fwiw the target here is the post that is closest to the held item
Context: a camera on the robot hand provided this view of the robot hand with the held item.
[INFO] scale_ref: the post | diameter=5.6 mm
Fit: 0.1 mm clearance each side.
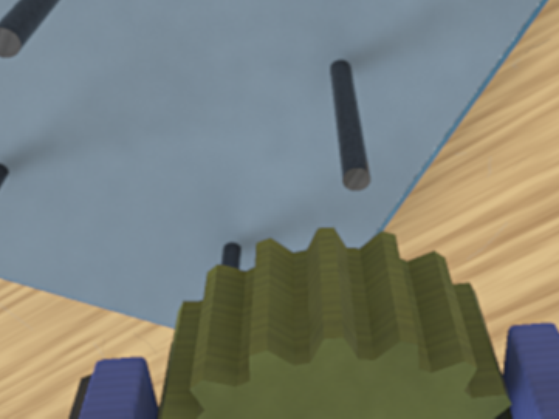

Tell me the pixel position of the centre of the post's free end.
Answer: (356, 179)
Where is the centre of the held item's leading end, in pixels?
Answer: (329, 345)
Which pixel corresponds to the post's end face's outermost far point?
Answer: (357, 191)
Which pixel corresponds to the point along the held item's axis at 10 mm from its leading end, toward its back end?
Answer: (333, 407)
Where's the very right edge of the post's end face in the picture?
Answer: (371, 178)
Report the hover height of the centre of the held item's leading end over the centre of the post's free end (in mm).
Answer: 32 mm
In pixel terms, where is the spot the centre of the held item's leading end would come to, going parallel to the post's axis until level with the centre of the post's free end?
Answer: (320, 205)
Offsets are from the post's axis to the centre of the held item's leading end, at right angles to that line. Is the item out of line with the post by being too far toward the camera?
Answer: No
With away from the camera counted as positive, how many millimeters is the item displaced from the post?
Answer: 5 mm
